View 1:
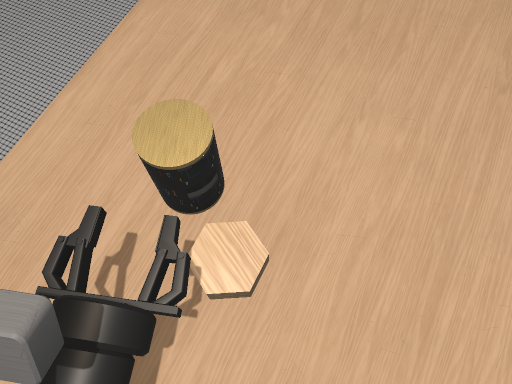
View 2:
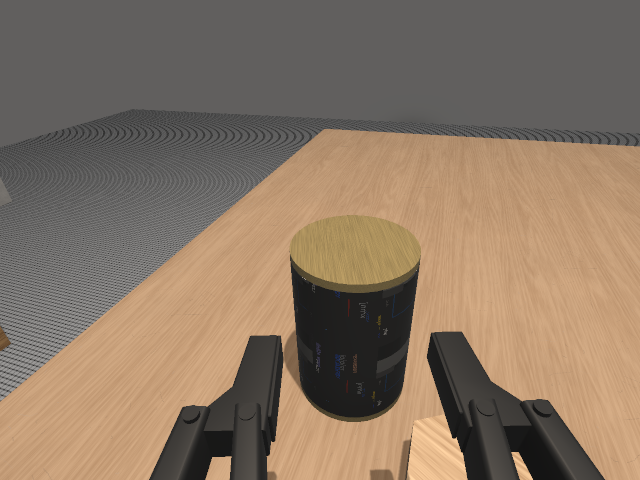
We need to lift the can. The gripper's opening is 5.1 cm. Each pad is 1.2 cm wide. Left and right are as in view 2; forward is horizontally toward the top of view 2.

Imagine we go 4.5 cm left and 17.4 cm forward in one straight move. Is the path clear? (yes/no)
no
